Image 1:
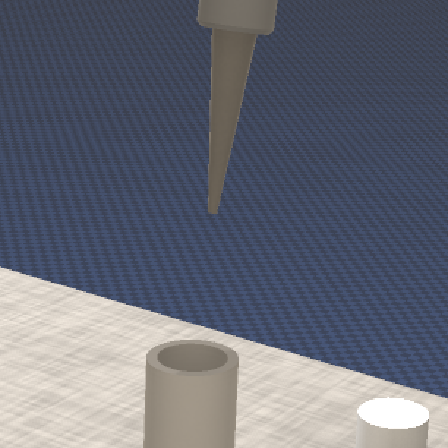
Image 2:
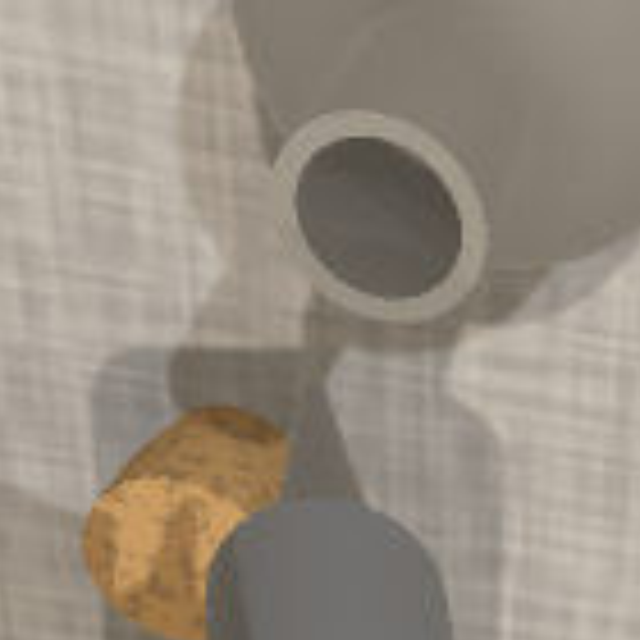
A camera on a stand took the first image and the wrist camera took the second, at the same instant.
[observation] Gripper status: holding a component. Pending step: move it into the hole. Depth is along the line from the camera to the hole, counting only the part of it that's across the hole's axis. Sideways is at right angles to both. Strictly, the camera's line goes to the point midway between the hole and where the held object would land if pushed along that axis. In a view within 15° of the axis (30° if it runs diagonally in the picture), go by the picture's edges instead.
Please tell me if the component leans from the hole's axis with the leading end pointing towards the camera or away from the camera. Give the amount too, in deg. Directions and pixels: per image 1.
Towards, 11 deg
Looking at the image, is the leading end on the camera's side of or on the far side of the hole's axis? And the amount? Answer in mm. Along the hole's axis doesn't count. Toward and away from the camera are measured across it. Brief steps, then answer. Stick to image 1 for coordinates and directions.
Image 1: leading end at (212, 212), hole at (192, 357)
Image 2: leading end at (314, 393), hole at (379, 220)
Let g be the gap along the axis, d the offset away from image 1's camera, and s the offset to the right in image 1
s ≈ 2.9 mm
In image 1 it looks 29.6 mm out along the axis: 0.92 g + 0.4 d = 29.6
In image 2 it looks 14.9 mm out along the axis: 0.37 g - 0.8 d + 0.46 s = 14.9
Solving: g = 32.9 mm, d = -1.7 mm
So: Camera's side, 1.7 mm
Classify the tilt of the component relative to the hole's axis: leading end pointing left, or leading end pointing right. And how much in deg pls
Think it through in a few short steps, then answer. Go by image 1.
Leading end at (212, 212)
30 mm back along its center line: (230, 67)
If it were straight, that would be at (218, 70)
The difference has a component of 12.2 px right
At about 5.0 px/mm, that's 12.2 / 5.0 = 2.4 mm
Its rear end leans asin(2.4 / 30) = 5° that way, so its leading end points left
So: Left, 5 deg
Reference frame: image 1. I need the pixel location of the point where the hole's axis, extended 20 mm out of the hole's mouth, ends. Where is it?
(196, 268)
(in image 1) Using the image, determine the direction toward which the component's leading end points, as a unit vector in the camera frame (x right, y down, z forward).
[-0.13, 0.99, 0.10]
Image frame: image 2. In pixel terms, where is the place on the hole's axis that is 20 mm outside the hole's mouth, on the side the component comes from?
(339, 296)
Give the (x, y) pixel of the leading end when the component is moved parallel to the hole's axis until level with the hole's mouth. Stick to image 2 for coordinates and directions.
(383, 255)
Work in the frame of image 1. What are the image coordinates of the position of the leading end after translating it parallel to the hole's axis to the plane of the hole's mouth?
(206, 360)
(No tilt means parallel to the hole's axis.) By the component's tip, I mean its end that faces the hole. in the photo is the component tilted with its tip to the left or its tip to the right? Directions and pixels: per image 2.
left
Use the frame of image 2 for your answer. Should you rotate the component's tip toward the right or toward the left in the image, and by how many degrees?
Toward the right, 10°
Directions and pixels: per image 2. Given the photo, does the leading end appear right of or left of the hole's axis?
Right
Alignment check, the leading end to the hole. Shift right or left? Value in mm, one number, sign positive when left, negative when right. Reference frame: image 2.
1.7
